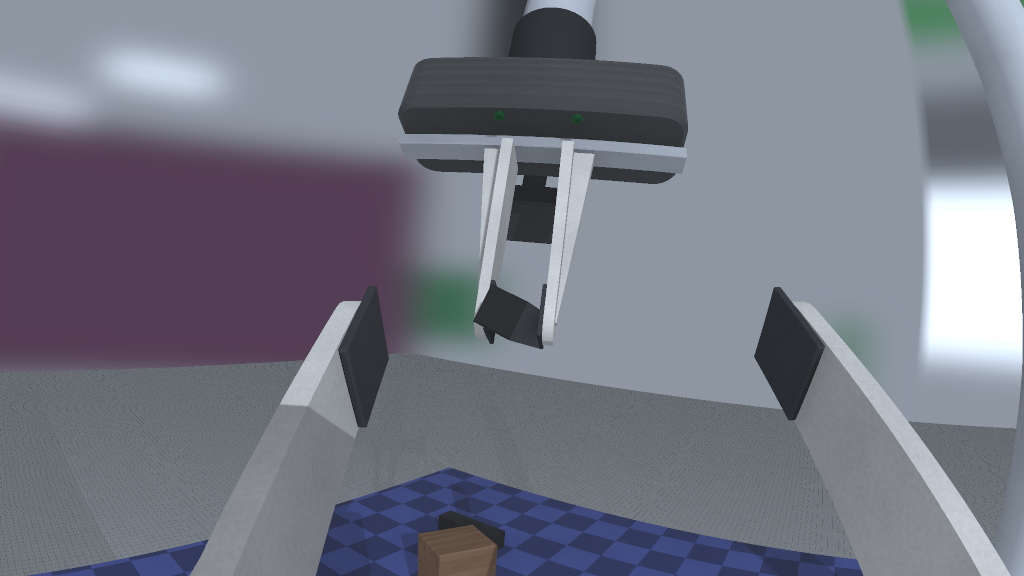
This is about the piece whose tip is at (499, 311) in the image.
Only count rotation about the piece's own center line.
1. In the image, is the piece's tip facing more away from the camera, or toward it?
Toward

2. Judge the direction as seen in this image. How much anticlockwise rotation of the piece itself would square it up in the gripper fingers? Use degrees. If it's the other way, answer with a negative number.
21

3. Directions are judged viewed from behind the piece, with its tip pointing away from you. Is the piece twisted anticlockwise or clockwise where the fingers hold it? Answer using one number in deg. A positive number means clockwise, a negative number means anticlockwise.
-21

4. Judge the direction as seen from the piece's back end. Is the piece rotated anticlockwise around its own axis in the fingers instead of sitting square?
Yes
